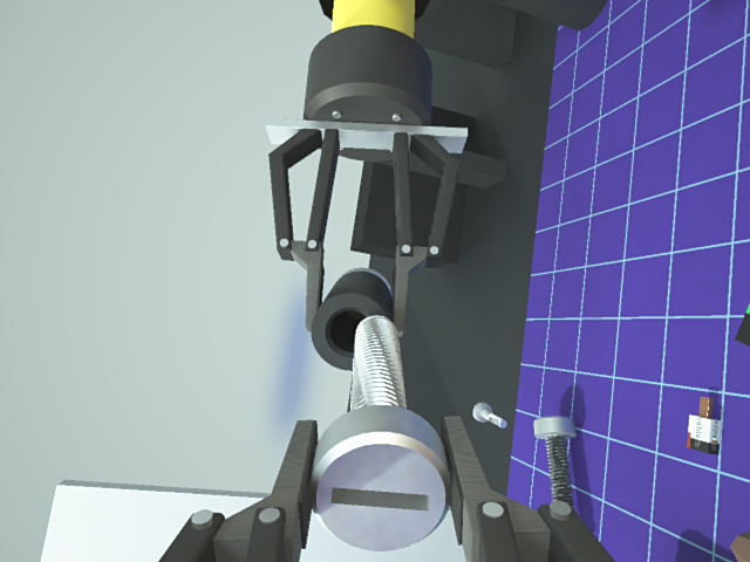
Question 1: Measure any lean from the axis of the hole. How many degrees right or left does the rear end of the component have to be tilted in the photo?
4° left.

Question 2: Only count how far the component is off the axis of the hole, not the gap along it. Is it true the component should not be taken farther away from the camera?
No

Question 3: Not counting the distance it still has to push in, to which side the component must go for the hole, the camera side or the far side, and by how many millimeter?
To the far side, 2.9 mm.

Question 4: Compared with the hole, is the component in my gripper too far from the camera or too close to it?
It's too close to the camera.

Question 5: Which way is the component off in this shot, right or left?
It's off to the right.

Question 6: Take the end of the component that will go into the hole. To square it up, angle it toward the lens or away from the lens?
Away from the lens
